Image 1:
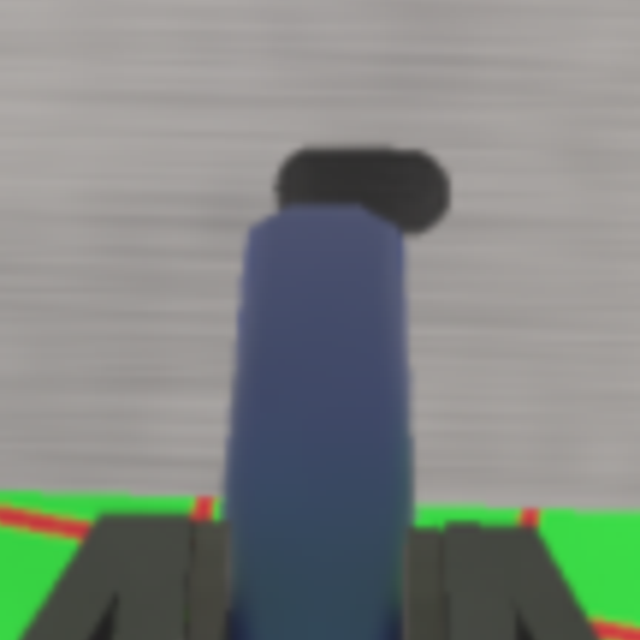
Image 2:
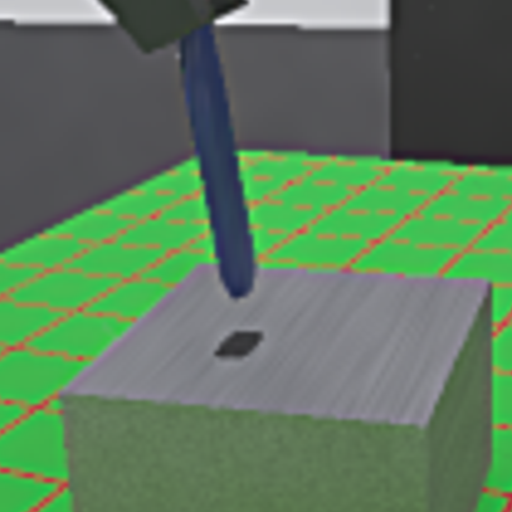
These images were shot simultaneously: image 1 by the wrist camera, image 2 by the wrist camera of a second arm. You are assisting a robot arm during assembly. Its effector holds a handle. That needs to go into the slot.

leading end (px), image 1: [325, 224]
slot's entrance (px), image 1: [362, 191]
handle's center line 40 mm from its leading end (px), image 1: [317, 530]
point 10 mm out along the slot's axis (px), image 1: [363, 233]
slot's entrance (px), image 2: [239, 344]
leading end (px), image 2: [242, 292]
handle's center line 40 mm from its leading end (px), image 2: [202, 74]
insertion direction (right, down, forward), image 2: [0.06, 0.95, 0.30]
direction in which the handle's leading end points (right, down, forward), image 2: [0.17, 0.95, 0.25]
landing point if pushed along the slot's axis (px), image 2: [245, 338]
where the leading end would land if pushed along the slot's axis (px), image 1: [326, 186]
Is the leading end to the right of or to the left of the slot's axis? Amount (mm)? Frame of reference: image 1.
left, 3 mm
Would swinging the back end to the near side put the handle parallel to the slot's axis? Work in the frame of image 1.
yes
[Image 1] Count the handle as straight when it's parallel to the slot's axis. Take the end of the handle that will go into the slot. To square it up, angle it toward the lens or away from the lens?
Away from the lens
